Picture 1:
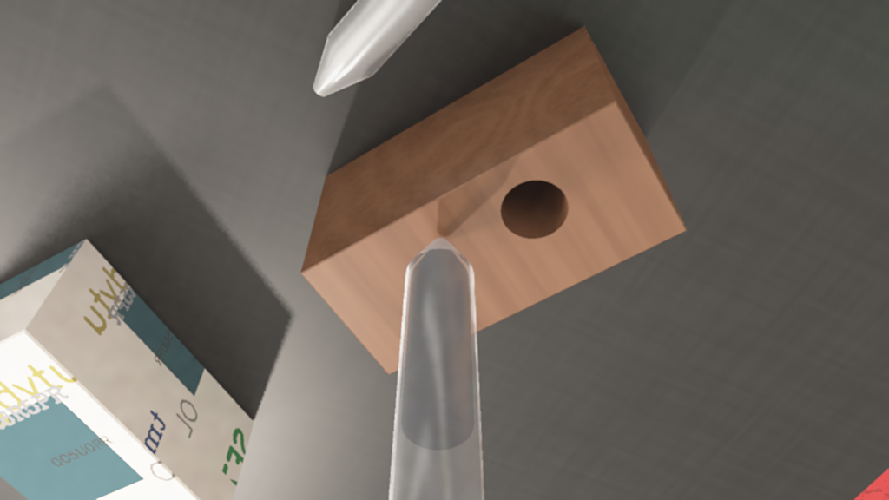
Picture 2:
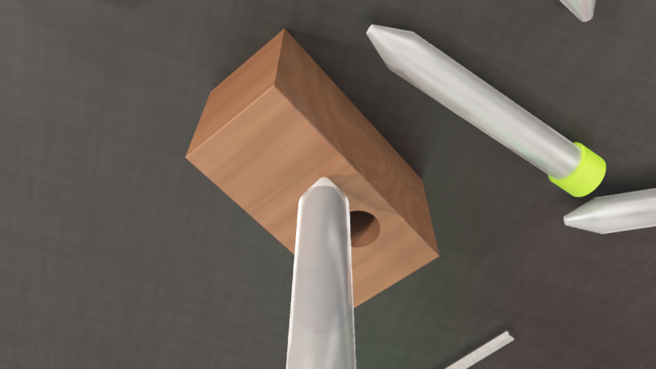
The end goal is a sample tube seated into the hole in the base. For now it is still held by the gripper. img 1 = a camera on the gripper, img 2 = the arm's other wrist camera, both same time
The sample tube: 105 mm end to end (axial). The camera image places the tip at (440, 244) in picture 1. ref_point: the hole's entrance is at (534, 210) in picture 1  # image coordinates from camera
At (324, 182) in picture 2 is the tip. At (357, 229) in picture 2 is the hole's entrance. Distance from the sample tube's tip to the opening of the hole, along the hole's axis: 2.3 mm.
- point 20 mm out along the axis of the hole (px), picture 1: (542, 258)
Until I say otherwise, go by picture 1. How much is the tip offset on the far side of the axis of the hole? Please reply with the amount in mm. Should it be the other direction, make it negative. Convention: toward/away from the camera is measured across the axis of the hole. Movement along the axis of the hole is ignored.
6.0
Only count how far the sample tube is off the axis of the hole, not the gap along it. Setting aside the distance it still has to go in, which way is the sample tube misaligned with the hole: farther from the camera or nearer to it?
Farther
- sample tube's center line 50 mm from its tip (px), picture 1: (438, 392)
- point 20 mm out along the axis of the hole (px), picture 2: (359, 268)
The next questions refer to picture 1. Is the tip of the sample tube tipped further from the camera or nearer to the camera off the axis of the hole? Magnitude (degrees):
0.0°
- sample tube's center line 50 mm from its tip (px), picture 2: (322, 291)
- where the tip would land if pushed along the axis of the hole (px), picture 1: (440, 239)
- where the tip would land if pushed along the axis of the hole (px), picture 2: (324, 178)
